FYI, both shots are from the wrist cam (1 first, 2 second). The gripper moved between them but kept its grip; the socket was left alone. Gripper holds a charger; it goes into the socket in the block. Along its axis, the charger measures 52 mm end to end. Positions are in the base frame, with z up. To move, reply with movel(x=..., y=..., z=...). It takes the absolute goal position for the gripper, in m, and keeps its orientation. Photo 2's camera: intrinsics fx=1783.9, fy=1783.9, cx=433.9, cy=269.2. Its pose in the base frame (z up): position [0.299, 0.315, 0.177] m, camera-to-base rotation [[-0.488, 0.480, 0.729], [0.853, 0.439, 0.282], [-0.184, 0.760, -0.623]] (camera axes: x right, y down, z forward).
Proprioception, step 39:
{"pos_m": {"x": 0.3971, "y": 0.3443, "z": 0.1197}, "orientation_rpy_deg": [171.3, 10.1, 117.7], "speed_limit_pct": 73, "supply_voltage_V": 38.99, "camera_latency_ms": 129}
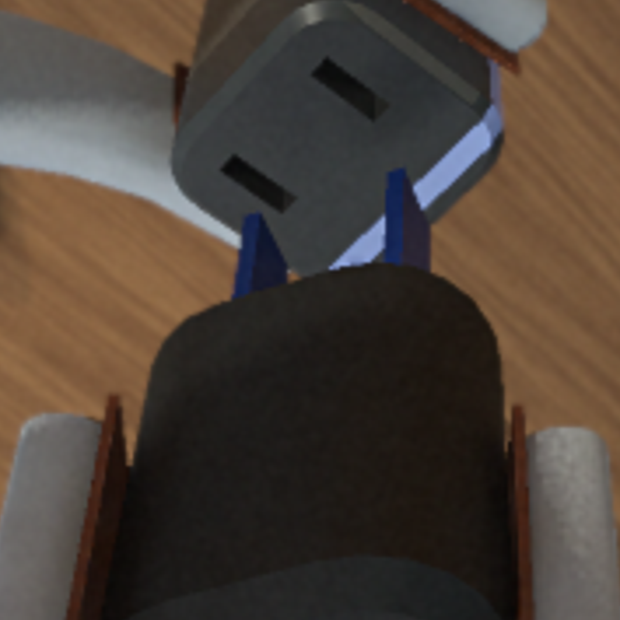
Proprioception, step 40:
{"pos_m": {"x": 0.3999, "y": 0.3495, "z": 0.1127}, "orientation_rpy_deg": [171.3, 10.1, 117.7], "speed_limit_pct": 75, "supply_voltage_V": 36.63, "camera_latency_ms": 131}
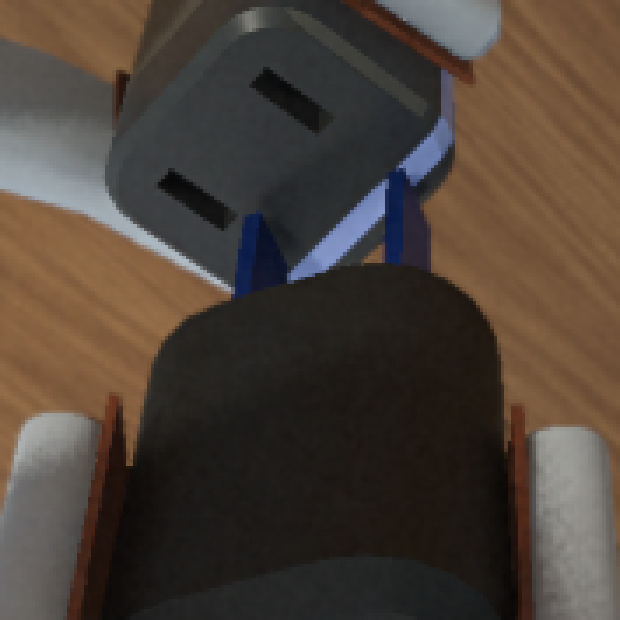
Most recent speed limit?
75%
